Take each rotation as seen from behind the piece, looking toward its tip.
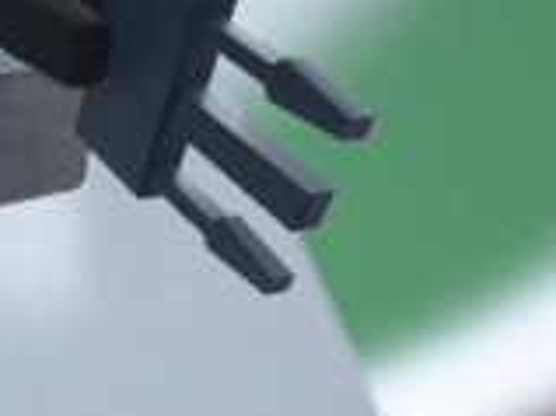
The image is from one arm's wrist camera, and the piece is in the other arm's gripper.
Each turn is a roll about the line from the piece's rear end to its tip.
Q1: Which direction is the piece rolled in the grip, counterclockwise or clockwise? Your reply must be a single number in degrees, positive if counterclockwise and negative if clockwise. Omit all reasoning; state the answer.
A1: 4
